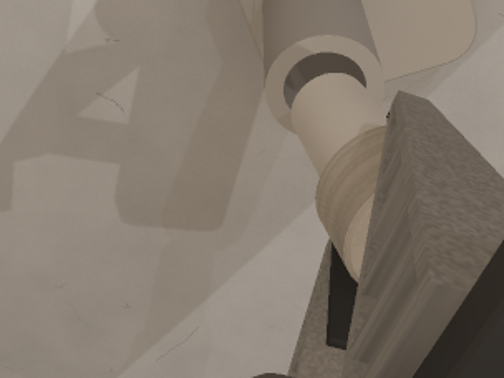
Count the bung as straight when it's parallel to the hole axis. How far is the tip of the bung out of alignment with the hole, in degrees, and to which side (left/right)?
14 degrees, left

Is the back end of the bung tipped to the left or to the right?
right

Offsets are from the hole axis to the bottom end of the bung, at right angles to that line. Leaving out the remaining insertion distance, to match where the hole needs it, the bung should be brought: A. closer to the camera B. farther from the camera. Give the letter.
B

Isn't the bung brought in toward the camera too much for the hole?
Yes
